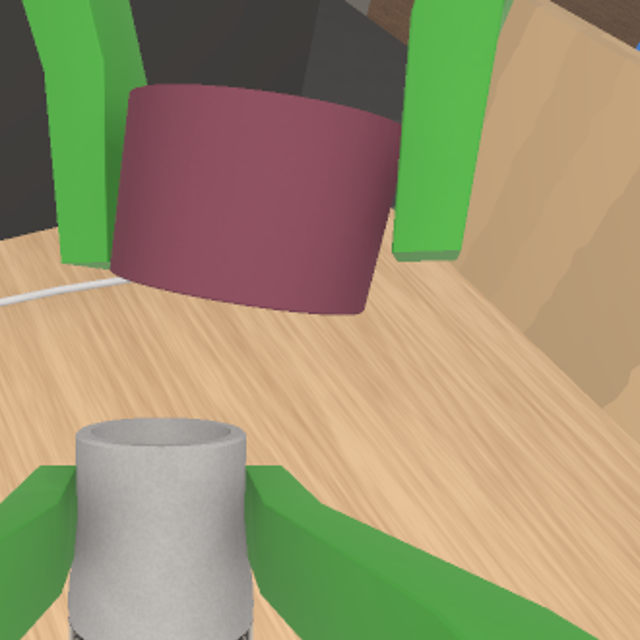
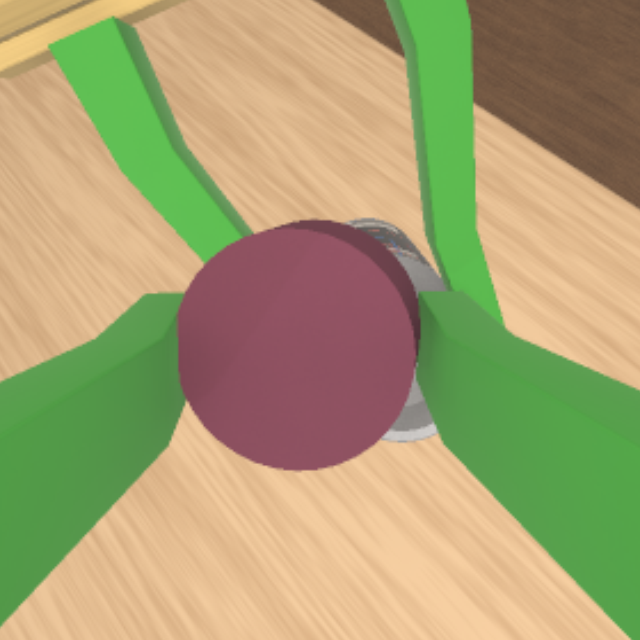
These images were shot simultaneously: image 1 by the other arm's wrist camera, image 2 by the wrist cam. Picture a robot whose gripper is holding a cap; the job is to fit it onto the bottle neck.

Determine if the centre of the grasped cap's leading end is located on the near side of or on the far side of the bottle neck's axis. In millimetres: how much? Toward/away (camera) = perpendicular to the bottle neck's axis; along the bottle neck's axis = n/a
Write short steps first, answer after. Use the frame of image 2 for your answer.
Image 2: leading end at [316, 323], bottle neck at [404, 373]
Image 1: leading end at [235, 288], bottle neck at [160, 430]
Let g be the gap along the axis, d the offset away from image 2's camera, and s the offset to the right in image 2
s ≈ -16.3 mm
In image 2 it looks -15.5 mm out along the axis: 0.36 g + 0.93 d + 0.11 s = -15.5
In image 1 it looks 23.7 mm out along the axis: 0.98 g + 0.17 d + 0.02 s = 23.7
Solving: g = 29.0 mm, d = -26.0 mm
Answer: near side, 26.0 mm
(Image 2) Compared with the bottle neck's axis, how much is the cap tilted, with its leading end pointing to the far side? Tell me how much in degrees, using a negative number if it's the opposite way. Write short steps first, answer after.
Leading end at [316, 323]
20 mm back along its center line: [297, 345]
If it were straight, that would be at [318, 354]
The difference has a component of 13.5 px to the near side
At about 5.37 px/mm, that's 13.5 / 5.37 = 2.5 mm
Its tail end leans asin(2.5 / 20) = 7° that way, so its leading end points to the far side
Answer: 7
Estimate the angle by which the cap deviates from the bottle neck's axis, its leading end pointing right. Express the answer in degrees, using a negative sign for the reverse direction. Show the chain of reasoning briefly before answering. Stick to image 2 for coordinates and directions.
Leading end at [316, 323]
20 mm back along its center line: [297, 345]
If it were straight, that would be at [318, 354]
The difference has a component of 18.1 px left
At about 5.58 px/mm, that's 18.1 / 5.58 = 3.2 mm
Its tail end leans asin(3.2 / 20) = 9° that way, so its leading end points right
Answer: 9
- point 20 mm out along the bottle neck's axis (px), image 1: [160, 337]
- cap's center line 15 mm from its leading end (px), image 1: [253, 192]
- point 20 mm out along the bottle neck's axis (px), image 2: [416, 403]
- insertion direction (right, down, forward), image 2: [-0.01, -0.23, 0.97]
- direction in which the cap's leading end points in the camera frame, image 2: [0.18, -0.14, 0.97]
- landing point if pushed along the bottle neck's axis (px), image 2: [314, 290]
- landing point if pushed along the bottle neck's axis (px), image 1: [230, 457]
